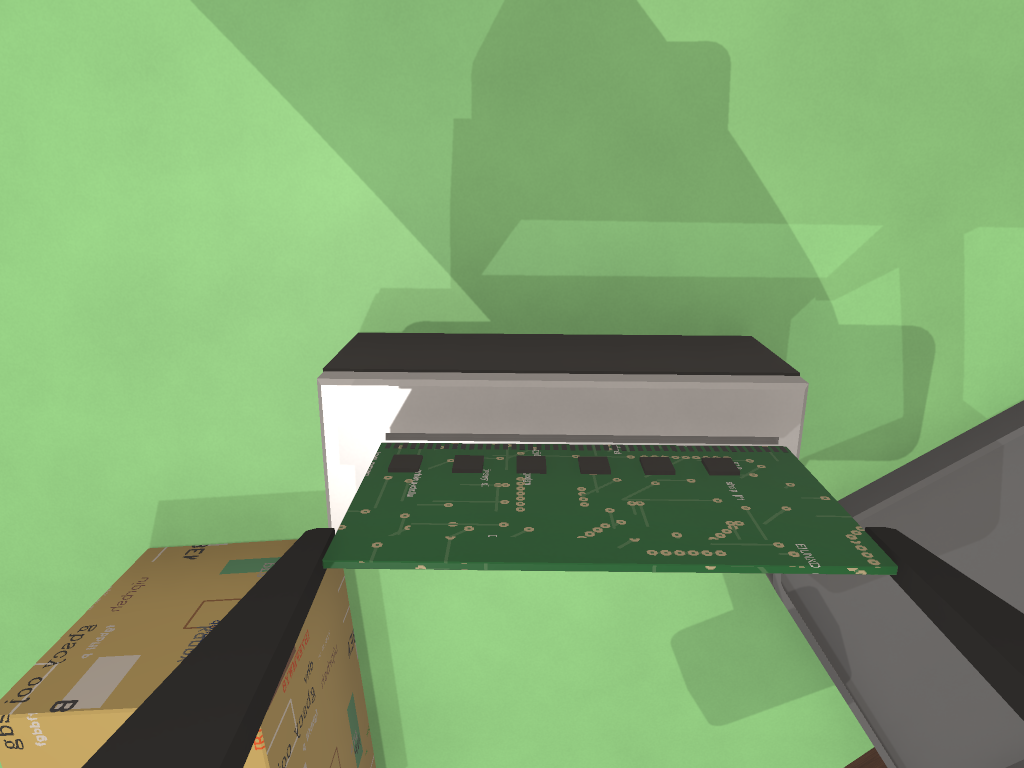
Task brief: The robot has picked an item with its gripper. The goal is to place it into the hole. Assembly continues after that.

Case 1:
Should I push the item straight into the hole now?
Yes. It's lined up and straight, so slide it straight in.

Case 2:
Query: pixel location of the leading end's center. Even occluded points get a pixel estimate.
(583, 447)

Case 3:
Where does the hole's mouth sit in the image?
(581, 438)

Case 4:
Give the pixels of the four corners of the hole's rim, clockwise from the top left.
(393, 432), (770, 436), (769, 444), (394, 440)

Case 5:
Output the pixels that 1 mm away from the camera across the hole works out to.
3.7

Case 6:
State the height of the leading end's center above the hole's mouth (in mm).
5.7

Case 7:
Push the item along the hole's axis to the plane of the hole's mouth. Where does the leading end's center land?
(581, 438)

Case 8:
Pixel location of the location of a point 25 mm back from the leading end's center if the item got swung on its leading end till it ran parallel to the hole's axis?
(592, 492)
